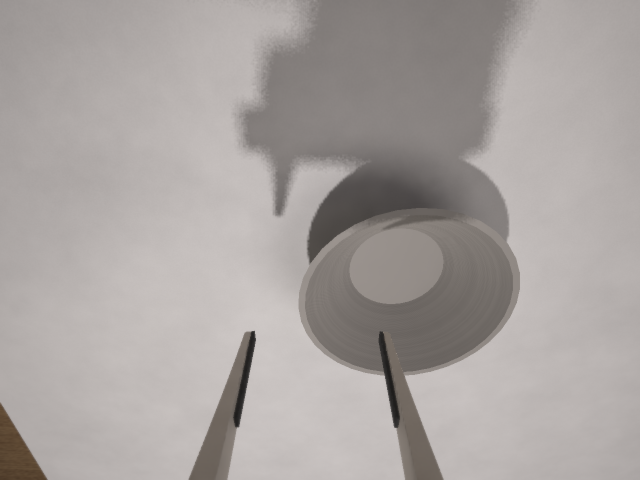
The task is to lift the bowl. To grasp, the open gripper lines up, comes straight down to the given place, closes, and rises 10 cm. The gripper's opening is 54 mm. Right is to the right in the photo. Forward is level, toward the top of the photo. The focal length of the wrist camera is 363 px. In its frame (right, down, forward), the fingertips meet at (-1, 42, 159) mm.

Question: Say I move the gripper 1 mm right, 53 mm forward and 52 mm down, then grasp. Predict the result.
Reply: The fingers miss it, and close on air.

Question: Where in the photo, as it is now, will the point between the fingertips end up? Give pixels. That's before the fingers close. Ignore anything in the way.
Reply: (318, 176)
